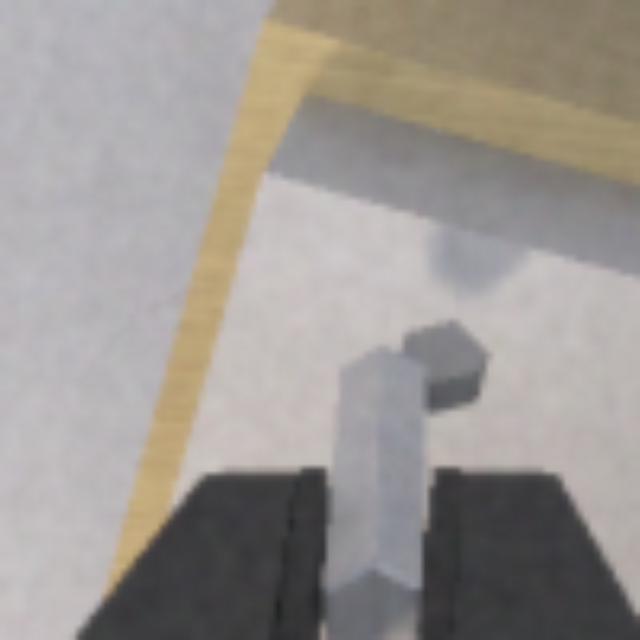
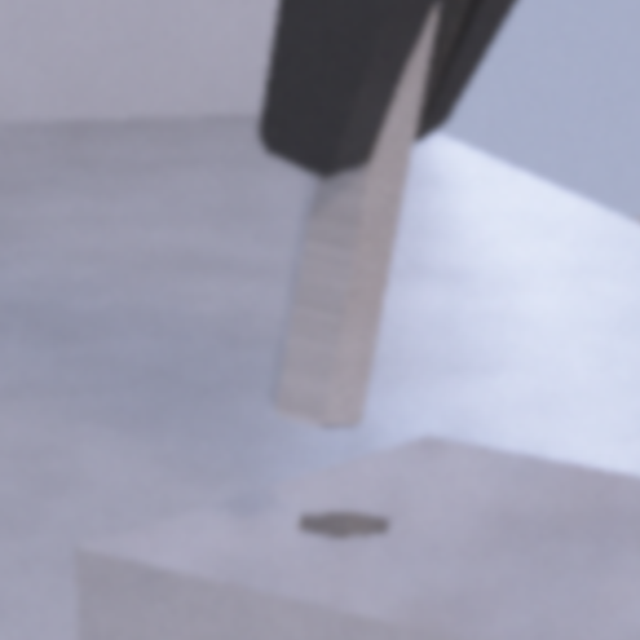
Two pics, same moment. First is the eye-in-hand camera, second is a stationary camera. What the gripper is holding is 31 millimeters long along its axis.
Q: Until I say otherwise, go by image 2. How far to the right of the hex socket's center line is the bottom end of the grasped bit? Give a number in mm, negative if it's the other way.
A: -2.1
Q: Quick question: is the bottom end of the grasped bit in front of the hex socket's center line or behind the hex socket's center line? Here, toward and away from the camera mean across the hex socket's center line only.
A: in front
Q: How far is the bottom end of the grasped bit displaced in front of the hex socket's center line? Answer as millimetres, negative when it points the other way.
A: 3.0
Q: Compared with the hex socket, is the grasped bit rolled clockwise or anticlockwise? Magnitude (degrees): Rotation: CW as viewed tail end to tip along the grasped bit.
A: 16 deg anticlockwise
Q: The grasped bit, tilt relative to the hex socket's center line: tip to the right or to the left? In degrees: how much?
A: 9 deg left
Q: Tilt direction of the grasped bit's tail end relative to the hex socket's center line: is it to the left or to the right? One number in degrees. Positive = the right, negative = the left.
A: 9
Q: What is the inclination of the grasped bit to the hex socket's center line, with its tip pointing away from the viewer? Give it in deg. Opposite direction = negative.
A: 0
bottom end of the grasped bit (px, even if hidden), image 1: [383, 387]
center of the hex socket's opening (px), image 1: [441, 367]
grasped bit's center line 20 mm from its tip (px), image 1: [377, 526]
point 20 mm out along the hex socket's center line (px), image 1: [426, 454]
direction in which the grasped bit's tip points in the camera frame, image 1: [-0.03, -0.19, 0.98]
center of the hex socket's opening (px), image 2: [342, 524]
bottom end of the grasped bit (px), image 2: [313, 417]
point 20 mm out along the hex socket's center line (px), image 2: [349, 229]
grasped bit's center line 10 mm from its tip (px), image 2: [340, 268]
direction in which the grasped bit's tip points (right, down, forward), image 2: [-0.16, 0.94, 0.29]
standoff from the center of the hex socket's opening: 8.1 mm
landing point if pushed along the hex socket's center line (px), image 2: [311, 536]
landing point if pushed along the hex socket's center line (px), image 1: [391, 355]
